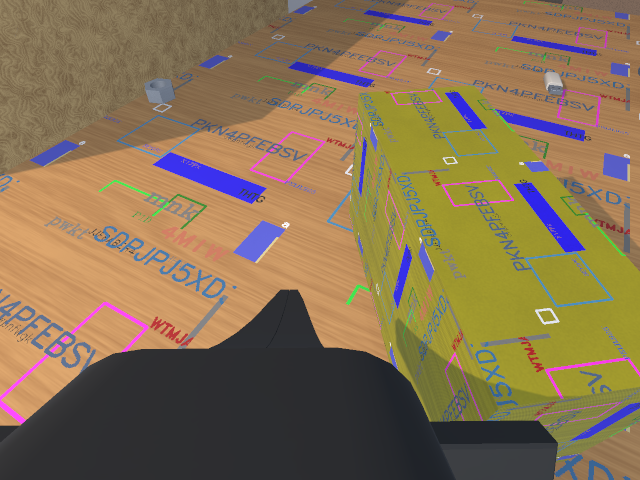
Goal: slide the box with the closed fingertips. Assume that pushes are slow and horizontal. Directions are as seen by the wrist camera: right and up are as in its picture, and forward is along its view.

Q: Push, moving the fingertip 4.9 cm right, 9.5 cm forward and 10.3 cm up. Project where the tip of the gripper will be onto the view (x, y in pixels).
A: [381, 113]

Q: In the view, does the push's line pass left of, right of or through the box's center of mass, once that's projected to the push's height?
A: Left of it

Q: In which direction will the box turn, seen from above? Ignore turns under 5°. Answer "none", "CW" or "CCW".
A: CW

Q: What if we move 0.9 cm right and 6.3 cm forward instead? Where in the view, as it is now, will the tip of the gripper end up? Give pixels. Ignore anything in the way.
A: [314, 284]

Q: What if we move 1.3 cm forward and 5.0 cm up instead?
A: [292, 177]

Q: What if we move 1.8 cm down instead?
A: [289, 351]

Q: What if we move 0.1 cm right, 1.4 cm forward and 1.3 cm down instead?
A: [295, 330]
